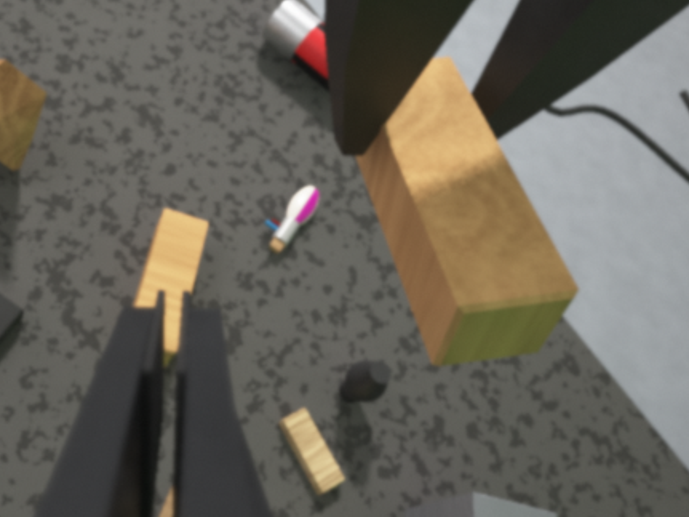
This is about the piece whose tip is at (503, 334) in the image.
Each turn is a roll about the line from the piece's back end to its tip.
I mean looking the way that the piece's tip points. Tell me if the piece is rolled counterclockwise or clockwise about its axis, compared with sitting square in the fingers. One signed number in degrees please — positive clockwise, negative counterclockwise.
16
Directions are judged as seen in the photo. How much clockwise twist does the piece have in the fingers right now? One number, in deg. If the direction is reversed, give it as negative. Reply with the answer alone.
-16
